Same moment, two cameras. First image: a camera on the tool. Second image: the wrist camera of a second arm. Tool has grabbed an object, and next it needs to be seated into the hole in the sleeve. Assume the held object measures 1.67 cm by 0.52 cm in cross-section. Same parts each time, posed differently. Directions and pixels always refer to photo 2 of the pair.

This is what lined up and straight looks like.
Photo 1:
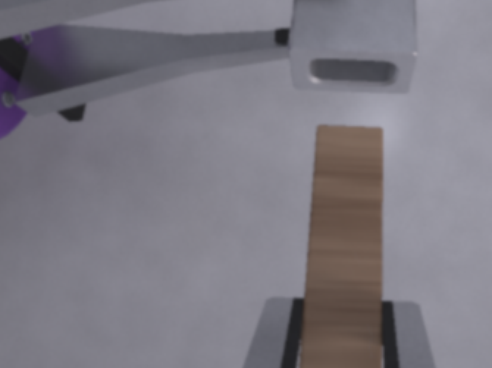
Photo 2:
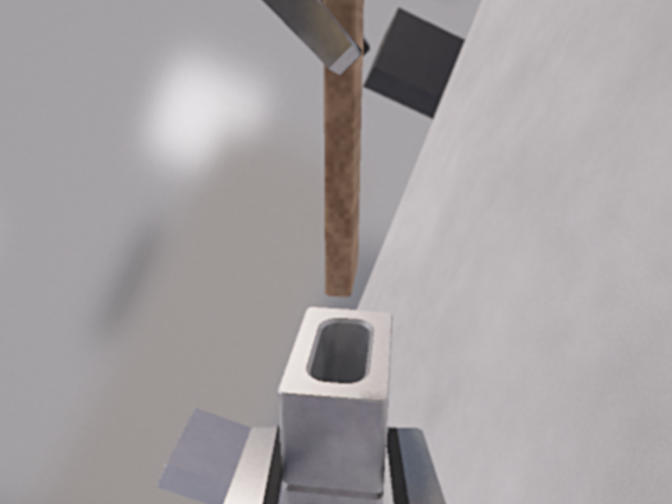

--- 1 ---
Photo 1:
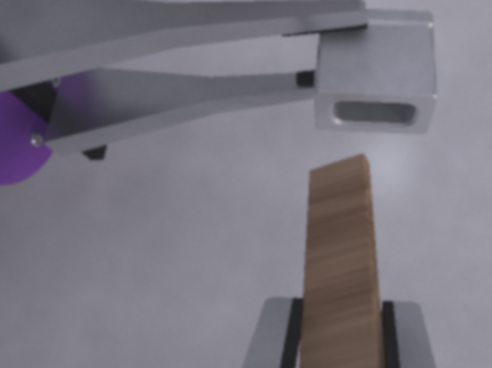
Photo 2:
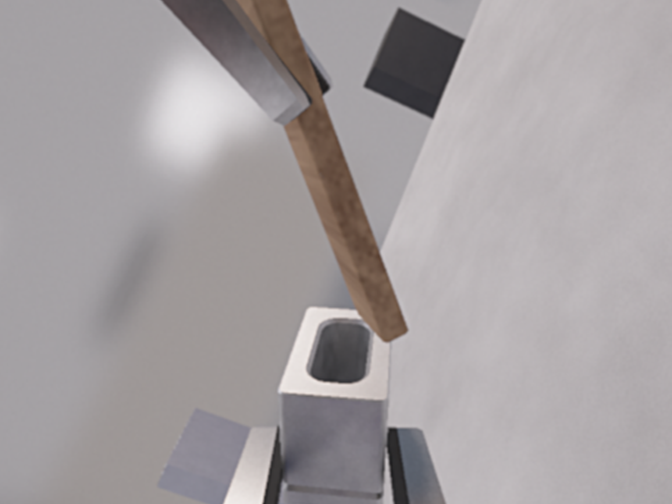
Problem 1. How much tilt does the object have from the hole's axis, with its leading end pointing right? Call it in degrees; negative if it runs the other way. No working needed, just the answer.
21
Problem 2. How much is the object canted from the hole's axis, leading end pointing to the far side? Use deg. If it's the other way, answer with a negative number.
-5
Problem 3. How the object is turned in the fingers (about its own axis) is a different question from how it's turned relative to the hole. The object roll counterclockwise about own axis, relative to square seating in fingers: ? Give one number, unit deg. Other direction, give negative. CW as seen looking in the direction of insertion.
24
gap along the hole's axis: 12.2 mm
